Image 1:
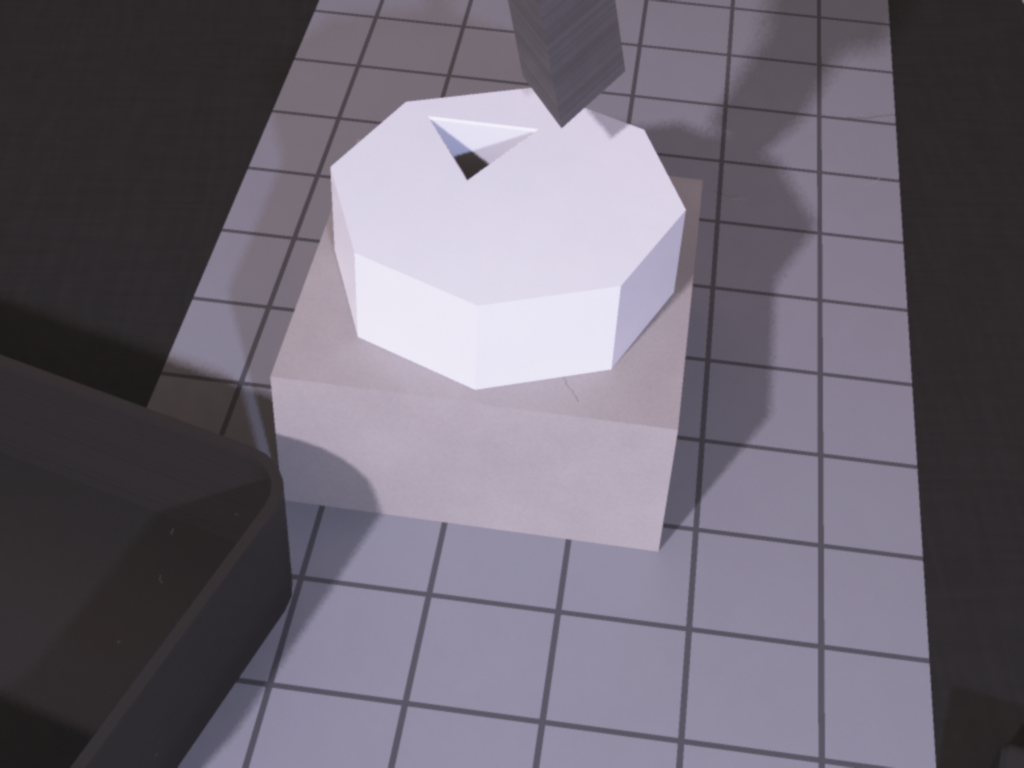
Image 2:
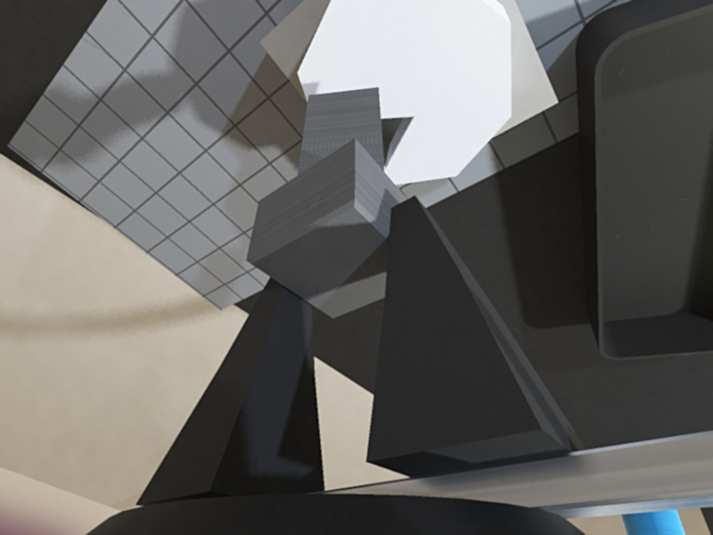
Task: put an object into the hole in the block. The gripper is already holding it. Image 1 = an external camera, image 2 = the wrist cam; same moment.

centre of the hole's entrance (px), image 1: (477, 141)
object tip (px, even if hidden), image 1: (570, 95)
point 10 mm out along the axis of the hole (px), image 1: (478, 107)
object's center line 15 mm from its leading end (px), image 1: (561, 41)
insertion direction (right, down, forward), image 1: [-0.04, 0.71, 0.70]
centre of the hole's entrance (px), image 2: (382, 136)
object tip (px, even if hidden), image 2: (346, 108)
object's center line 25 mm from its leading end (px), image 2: (345, 149)
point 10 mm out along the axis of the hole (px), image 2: (379, 147)
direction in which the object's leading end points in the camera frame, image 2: [0.00, -0.78, 0.62]
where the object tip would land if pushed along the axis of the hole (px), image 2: (353, 90)
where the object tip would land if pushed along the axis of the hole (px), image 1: (565, 155)

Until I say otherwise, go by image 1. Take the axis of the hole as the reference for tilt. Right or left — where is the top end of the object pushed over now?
It is pushed over to the left.

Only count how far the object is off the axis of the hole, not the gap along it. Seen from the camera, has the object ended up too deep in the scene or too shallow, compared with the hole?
Too shallow

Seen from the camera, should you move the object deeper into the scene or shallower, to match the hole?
Deeper

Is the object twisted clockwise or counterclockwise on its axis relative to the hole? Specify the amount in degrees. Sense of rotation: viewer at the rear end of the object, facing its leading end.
1° clockwise

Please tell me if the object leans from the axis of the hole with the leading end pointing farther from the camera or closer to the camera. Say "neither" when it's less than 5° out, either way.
neither

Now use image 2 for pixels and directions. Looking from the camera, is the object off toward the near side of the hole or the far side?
Near side

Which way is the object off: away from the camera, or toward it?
toward
